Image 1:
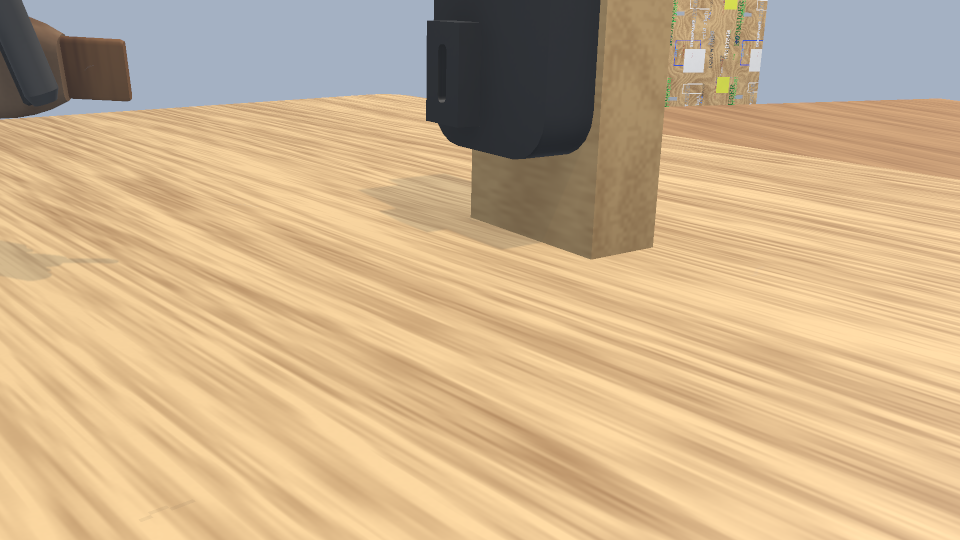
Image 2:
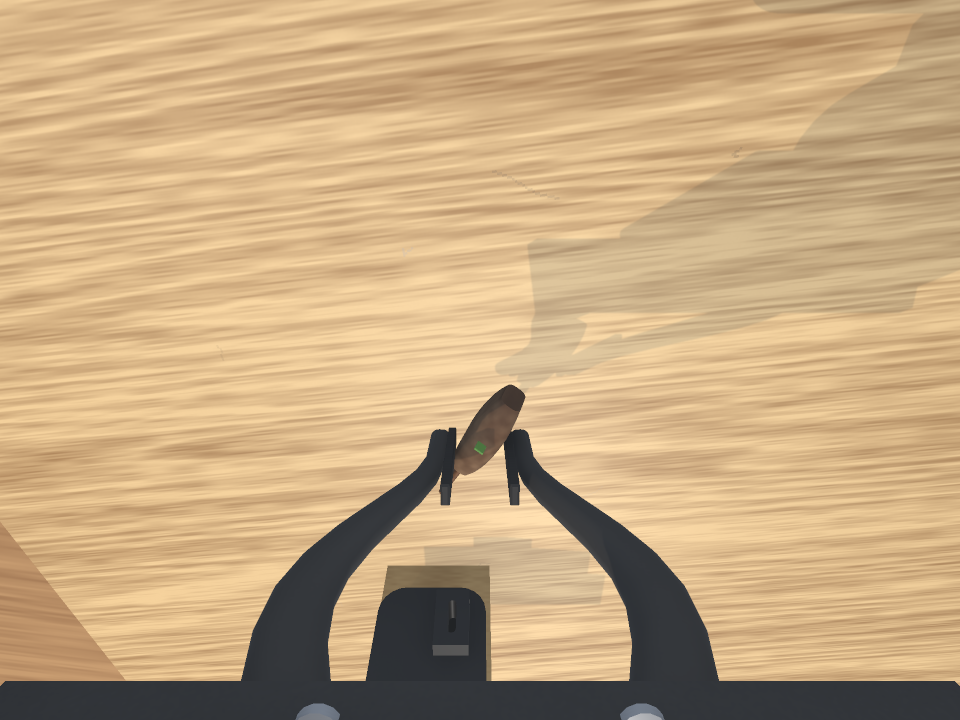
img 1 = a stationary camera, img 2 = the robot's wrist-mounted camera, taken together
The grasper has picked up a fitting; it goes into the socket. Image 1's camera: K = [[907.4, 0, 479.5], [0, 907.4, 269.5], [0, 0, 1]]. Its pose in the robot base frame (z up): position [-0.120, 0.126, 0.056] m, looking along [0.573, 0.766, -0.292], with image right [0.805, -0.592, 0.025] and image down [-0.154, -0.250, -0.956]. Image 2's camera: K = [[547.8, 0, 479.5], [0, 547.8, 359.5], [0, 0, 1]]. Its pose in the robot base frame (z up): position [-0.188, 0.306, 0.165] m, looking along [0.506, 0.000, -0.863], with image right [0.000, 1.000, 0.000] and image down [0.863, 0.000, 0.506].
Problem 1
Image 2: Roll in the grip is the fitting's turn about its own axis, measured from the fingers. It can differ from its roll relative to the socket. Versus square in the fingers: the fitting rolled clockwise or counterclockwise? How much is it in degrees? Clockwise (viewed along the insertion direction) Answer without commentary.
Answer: 18° clockwise
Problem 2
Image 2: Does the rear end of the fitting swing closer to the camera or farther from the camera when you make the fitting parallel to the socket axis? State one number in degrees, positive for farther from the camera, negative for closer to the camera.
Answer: 5
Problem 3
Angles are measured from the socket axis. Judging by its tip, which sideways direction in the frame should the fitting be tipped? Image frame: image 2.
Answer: Right
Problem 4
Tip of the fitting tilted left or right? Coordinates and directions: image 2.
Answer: Left
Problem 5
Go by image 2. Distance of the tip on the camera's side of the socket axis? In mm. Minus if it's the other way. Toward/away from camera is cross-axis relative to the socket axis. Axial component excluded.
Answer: 2.4
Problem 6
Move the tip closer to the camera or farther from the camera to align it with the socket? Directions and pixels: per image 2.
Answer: Farther
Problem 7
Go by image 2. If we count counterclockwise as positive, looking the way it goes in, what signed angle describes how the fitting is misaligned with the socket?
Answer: -17°
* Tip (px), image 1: (127, 71)
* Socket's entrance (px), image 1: (442, 73)
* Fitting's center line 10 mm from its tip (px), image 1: (69, 67)
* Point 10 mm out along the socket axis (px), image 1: (403, 75)
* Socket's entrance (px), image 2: (451, 616)
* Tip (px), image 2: (446, 482)
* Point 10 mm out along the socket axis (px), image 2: (451, 598)
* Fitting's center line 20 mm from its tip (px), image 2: (480, 439)
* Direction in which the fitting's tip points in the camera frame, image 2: [-0.52, 0.72, 0.47]
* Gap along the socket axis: 67.7 mm
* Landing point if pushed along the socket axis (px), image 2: (452, 622)
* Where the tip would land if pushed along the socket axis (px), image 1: (441, 62)
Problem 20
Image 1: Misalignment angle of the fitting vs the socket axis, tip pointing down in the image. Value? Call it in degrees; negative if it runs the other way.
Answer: 5
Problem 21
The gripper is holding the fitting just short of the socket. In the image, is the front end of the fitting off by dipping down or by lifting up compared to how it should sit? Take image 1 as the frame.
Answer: down
